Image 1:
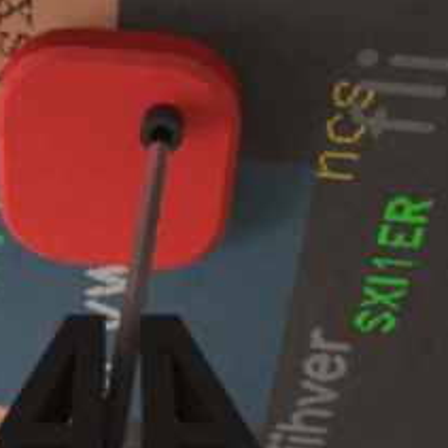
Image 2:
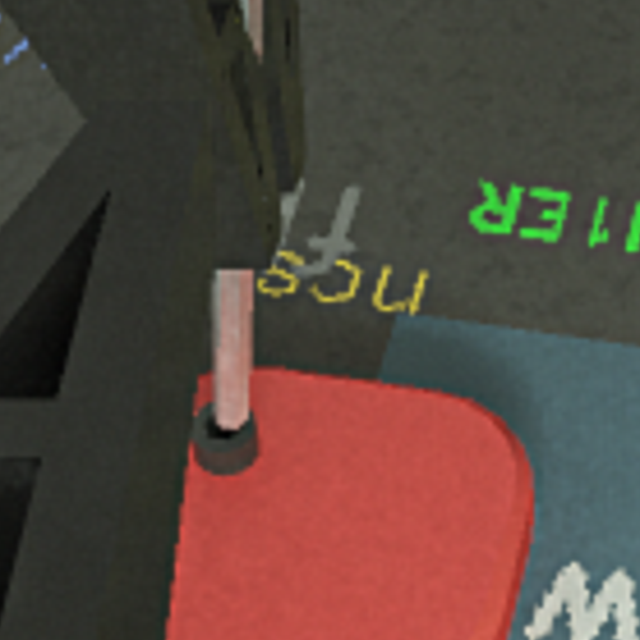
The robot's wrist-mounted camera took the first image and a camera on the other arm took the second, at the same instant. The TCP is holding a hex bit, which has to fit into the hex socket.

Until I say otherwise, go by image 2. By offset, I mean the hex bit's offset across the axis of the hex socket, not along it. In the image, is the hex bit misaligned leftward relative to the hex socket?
No
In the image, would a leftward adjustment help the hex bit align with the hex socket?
Yes
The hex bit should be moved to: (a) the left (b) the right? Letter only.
a
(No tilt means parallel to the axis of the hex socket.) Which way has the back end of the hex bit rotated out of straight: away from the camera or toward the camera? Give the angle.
Toward the camera, 6°
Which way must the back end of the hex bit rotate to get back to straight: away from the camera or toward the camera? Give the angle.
Away from the camera, 6°
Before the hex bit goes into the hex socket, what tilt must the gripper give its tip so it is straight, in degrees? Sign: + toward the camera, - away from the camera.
+6°
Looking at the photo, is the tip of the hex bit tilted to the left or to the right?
To the left.
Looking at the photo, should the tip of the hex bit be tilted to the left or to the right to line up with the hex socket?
To the right.
